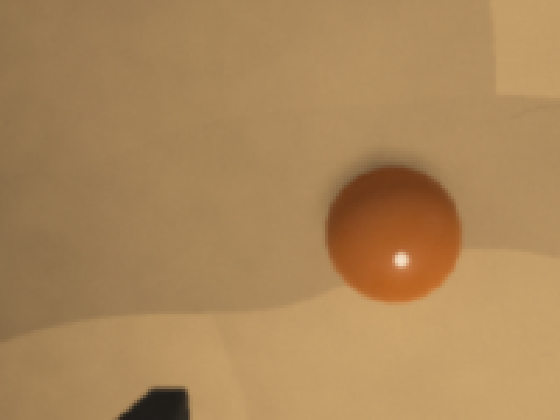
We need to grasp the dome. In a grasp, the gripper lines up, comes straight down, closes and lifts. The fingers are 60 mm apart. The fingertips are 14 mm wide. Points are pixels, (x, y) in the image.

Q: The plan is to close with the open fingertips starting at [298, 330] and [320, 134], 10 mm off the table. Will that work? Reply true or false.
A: false
